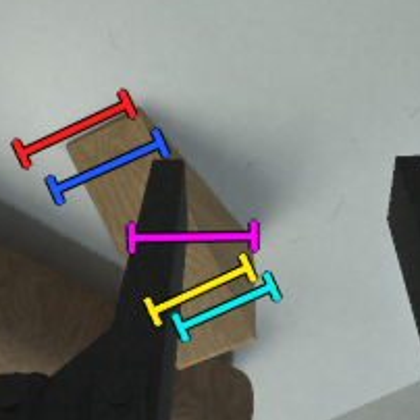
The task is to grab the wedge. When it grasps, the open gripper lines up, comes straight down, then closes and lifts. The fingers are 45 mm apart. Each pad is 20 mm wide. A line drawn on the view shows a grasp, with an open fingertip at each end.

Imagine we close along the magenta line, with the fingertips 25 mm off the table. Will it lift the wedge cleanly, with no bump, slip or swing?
No.
